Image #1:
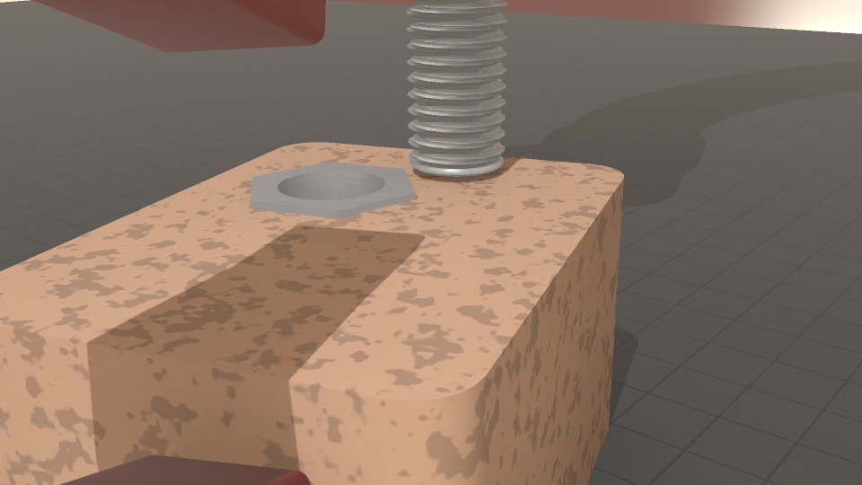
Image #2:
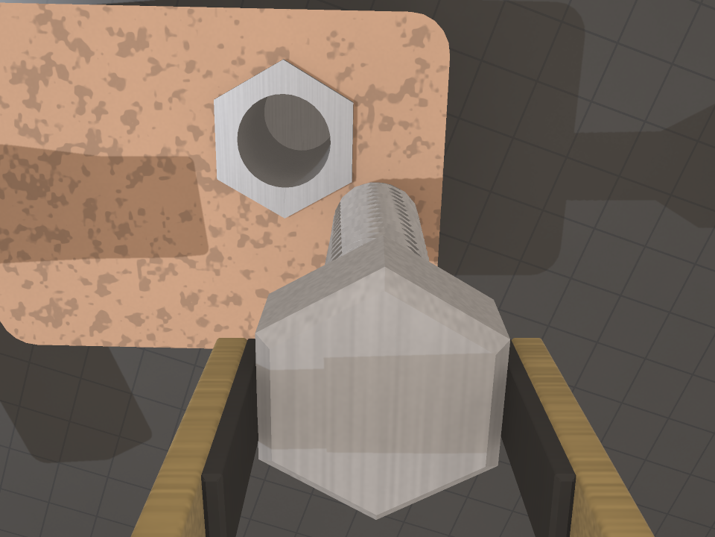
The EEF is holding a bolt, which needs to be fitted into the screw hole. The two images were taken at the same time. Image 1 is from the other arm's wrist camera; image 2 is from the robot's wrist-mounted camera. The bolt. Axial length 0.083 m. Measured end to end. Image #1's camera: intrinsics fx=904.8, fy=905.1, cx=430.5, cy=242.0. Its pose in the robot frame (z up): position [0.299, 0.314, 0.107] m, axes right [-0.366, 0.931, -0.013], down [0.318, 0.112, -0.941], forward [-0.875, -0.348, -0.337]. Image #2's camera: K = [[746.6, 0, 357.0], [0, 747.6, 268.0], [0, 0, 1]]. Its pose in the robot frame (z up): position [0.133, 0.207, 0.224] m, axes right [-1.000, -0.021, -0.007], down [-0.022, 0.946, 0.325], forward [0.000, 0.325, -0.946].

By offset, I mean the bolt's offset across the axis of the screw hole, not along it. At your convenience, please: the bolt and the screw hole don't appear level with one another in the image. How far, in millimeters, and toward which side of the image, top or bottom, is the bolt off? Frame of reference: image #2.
Toward the bottom, 18 mm
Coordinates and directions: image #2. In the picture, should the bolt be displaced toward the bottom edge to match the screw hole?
No
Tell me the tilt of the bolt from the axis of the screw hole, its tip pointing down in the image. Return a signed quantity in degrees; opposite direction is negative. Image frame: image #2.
-1
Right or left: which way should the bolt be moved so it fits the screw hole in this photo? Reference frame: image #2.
left
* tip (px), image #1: (456, 164)
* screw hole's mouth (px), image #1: (331, 184)
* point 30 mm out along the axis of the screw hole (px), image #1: (323, 25)
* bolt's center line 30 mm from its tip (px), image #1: (457, 14)
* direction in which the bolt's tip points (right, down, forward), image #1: [0.01, 0.94, 0.35]
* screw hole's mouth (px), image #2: (283, 141)
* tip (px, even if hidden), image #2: (375, 222)
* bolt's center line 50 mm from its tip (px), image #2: (377, 306)
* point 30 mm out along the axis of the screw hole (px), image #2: (267, 168)
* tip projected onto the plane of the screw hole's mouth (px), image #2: (375, 222)
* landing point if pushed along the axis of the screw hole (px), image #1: (456, 165)
